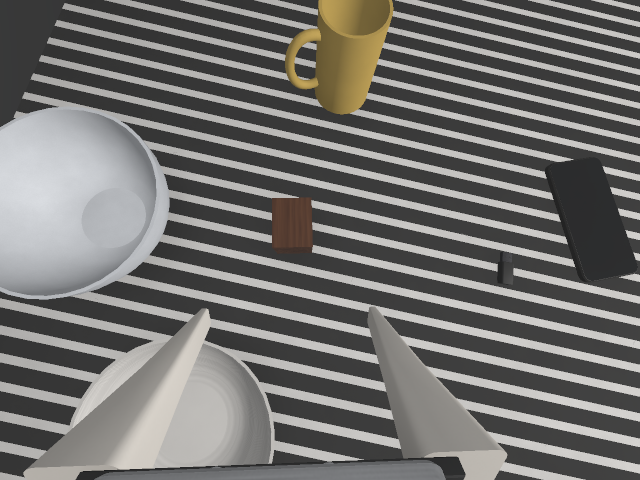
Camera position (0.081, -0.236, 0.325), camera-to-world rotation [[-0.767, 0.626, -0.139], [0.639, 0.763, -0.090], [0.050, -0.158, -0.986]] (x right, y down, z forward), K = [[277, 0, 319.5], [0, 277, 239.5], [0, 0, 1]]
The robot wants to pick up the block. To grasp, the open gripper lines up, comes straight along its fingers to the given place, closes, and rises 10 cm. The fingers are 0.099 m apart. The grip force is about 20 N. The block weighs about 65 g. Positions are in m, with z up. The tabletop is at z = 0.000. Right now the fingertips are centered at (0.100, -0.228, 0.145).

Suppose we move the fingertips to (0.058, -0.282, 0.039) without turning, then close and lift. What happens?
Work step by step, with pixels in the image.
Open fingertips: (246, 236) and (341, 236)
Their height above the table: 0.039 m
Way in: clear.
The fingers overlap it by 0.020 m from their tips.
Width at the pads: 0.039 m
Once gripped, the pads press on it head-on.
Weight: about 65 g
Center of mass: (293, 227)
The pads can hold that.
Answer: It's held firmly, and lifts cleanly.

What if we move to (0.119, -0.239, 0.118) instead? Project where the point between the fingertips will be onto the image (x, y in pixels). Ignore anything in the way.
(262, 315)

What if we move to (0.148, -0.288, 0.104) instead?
(196, 289)
